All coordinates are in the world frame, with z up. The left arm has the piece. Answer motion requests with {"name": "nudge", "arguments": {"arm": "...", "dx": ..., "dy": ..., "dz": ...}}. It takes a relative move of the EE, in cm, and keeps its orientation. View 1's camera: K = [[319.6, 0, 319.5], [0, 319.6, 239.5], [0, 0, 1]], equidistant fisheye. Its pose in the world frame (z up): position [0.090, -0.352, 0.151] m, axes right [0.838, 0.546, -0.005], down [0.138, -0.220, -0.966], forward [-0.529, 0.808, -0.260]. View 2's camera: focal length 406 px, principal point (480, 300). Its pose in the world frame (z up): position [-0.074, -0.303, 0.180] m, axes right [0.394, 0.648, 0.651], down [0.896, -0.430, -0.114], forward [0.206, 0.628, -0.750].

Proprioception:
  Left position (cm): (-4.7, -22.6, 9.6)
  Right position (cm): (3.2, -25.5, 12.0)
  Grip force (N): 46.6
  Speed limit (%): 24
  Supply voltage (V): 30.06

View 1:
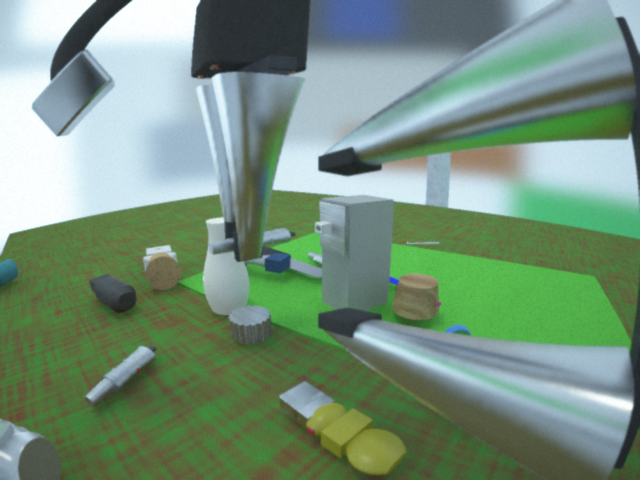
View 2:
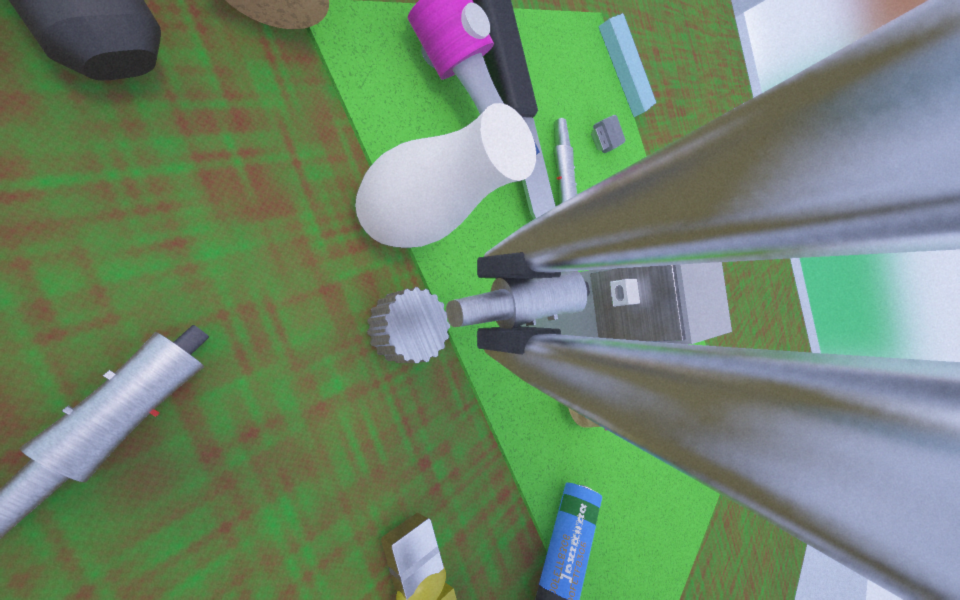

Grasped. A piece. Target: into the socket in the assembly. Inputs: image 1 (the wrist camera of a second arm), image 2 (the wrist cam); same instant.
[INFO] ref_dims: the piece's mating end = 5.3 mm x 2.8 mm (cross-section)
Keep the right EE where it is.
{"name": "nudge", "arguments": {"arm": "right", "dx": 0.0, "dy": 0.0, "dz": 0.0}}

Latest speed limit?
24%

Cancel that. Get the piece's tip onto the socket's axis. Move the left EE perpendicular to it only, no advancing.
{"name": "nudge", "arguments": {"arm": "left", "dx": 0.2, "dy": -0.1, "dz": 0.1}}
